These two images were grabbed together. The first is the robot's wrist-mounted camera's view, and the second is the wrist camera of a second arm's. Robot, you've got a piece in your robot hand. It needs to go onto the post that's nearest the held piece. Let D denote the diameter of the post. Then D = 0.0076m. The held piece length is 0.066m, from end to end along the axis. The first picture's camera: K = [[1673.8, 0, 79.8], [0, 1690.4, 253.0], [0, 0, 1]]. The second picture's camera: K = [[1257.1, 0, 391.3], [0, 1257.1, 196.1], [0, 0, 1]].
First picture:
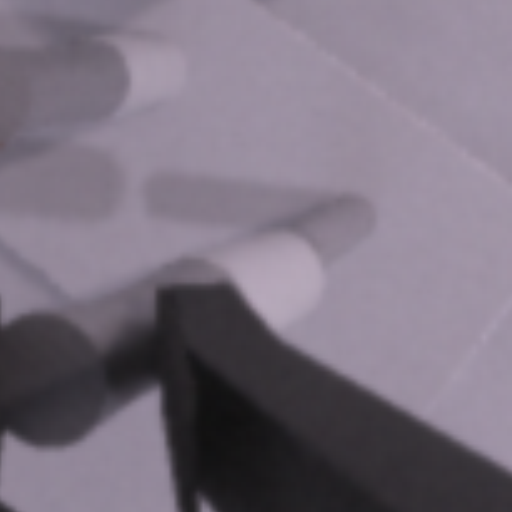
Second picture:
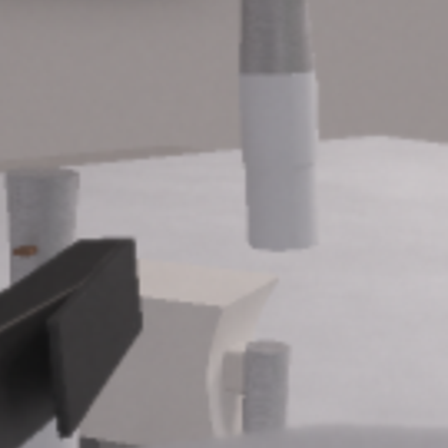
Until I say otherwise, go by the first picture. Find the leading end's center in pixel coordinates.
x=278, y=277

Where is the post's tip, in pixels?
x=293, y=256

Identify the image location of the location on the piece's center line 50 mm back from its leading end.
x=116, y=349

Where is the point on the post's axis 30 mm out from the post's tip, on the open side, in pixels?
x=234, y=294

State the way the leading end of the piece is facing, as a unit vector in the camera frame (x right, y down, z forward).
[0.42, -0.13, 0.90]

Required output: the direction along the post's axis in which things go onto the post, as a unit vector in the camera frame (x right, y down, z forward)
[0.35, -0.15, 0.92]

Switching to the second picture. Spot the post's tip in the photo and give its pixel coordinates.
x=267, y=346

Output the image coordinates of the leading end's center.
x=283, y=244

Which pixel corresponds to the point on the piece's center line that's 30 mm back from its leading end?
x=276, y=64

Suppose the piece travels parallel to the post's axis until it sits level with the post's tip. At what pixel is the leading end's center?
x=279, y=345

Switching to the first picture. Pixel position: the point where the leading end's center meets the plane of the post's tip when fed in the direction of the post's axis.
x=309, y=256

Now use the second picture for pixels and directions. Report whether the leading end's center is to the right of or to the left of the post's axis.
right
